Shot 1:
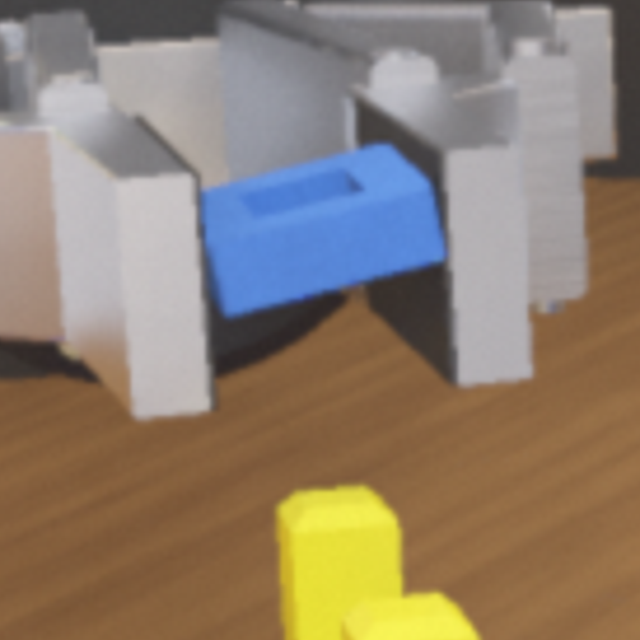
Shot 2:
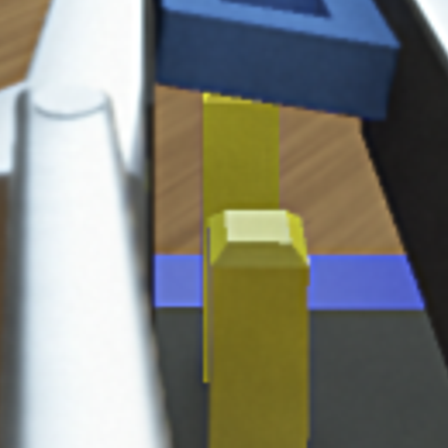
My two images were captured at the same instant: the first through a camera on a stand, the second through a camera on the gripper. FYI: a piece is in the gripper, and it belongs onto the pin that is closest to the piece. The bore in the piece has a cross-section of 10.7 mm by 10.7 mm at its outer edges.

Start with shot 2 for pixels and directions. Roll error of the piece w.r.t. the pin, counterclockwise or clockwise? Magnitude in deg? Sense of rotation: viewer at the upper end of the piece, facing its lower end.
Counterclockwise, 2 degrees
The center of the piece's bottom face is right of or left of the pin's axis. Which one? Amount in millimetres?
0 mm
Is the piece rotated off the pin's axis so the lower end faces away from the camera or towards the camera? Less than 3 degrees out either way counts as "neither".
Towards
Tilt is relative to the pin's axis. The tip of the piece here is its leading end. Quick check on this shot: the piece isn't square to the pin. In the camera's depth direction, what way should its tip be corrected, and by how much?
Away from the camera, 4°
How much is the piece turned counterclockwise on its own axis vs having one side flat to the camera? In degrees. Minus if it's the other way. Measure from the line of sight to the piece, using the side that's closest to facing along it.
+9
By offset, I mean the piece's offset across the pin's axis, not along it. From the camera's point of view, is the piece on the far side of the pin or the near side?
The near side
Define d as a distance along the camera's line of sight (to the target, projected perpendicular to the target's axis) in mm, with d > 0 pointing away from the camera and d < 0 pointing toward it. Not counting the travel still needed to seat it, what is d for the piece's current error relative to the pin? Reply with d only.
-8
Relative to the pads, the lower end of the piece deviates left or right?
Left
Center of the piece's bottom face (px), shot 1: (317, 263)
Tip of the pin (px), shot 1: (335, 497)
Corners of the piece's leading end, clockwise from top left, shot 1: (190, 266), (402, 211), (449, 260), (225, 319)
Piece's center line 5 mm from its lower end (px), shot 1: (305, 213)
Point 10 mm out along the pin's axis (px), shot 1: (330, 393)
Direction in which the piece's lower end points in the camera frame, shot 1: [0.19, 0.93, 0.30]
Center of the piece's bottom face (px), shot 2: (257, 64)
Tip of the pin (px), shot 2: (257, 225)
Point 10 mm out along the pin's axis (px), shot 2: (257, 136)
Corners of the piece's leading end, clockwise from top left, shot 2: (147, 13), (348, 46), (387, 124), (150, 85)
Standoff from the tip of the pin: 21 mm
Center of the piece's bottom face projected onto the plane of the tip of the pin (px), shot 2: (256, 265)
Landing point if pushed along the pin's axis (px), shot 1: (329, 478)
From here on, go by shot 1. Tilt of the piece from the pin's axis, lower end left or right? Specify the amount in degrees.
Right, 10 degrees
